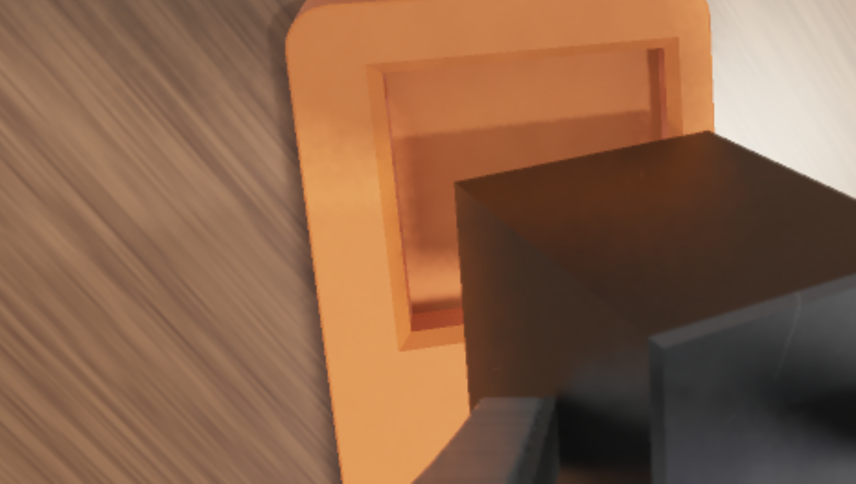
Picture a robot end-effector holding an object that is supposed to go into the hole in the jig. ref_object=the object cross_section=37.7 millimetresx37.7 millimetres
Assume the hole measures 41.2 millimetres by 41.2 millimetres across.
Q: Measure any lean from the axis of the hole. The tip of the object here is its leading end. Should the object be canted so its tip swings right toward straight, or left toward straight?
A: Right

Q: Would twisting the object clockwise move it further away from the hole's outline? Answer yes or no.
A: Yes

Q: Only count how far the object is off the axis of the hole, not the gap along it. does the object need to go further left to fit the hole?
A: yes

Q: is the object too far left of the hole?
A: no

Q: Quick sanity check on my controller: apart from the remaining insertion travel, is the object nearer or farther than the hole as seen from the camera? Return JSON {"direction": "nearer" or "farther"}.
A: {"direction": "farther"}
